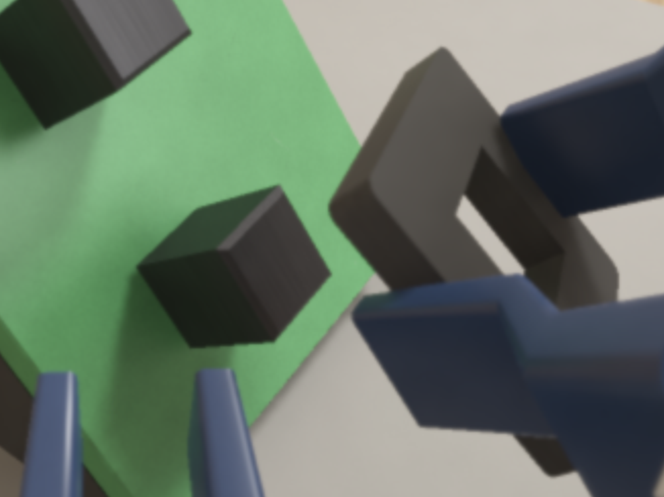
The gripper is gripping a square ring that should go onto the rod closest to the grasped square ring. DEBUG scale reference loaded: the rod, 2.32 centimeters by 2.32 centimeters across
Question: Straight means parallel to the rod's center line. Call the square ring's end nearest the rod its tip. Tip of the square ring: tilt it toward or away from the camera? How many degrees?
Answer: Away, 8°
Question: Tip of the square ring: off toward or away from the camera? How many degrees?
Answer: Toward, 8°
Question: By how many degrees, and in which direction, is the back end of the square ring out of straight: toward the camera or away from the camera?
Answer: 8°, away from the camera
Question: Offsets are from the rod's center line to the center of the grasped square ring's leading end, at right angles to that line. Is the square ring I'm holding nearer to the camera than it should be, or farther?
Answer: It's farther than it should be.
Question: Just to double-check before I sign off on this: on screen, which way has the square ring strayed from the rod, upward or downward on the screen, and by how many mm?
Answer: Downward, 4.5 mm
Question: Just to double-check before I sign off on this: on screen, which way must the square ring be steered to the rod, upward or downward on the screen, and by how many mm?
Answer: Upward, 4.5 mm
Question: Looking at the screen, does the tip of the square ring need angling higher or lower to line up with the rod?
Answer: Higher
